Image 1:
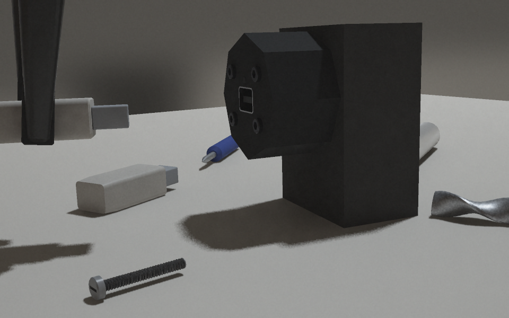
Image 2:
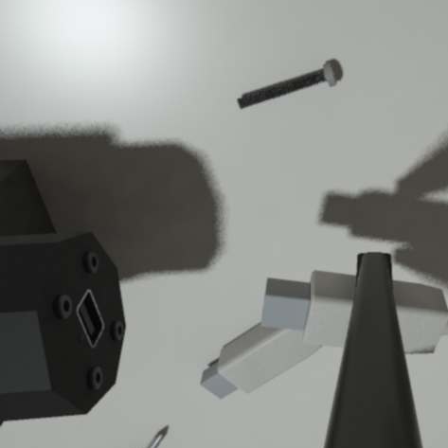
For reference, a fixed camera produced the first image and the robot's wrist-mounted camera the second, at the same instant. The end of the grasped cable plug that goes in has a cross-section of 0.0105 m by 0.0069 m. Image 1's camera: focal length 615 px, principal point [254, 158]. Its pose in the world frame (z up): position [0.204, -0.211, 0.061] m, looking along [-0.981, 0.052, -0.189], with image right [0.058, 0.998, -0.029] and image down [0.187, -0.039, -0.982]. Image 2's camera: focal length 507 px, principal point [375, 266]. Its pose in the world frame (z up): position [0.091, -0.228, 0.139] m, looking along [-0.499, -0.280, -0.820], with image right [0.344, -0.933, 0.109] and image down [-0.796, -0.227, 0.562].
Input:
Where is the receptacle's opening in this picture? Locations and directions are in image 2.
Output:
[90, 318]
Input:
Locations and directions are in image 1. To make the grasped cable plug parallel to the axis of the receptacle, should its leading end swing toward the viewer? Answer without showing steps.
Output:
no
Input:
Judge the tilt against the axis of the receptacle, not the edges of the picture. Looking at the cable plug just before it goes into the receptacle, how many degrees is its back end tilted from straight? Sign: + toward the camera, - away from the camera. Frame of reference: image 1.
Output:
-13°
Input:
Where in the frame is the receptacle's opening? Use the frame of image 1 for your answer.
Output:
[245, 99]
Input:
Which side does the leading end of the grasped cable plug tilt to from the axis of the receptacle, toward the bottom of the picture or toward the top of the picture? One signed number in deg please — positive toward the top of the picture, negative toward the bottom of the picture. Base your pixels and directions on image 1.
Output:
-1
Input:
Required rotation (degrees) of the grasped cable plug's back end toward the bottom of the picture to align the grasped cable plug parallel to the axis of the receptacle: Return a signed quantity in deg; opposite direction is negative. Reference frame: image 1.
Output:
1
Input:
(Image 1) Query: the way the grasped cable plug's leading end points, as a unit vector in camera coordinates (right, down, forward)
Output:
[0.98, -0.06, 0.17]
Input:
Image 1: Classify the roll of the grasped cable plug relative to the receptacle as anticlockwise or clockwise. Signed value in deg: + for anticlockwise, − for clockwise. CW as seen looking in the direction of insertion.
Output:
4
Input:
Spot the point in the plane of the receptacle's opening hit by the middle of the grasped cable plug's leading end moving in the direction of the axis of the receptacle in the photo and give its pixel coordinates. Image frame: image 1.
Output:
[245, 107]
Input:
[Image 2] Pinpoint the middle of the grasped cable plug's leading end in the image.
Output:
[263, 301]
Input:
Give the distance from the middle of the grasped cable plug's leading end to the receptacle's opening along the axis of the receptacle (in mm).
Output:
39 mm
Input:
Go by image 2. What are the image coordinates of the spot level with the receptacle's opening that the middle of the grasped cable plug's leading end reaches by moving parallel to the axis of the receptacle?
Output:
[95, 313]
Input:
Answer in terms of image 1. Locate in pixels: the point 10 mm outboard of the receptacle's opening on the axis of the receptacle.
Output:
[217, 101]
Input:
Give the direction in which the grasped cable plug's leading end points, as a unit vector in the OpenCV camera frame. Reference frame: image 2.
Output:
[-0.97, -0.13, -0.22]
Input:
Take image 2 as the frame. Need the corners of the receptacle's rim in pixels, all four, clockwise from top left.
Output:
[88, 289], [103, 326], [92, 347], [76, 310]
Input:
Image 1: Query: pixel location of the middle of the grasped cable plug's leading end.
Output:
[128, 115]
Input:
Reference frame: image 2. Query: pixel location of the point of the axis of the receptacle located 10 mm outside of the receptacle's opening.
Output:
[135, 315]
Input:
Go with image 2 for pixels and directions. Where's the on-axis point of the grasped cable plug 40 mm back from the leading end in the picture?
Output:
[419, 319]
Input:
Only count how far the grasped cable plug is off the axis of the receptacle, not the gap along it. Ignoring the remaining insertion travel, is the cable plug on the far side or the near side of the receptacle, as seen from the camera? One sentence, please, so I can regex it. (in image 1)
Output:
It is on the far side.
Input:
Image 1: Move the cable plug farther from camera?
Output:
No
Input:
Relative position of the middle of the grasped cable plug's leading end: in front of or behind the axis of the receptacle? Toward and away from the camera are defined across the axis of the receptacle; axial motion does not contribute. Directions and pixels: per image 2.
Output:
behind
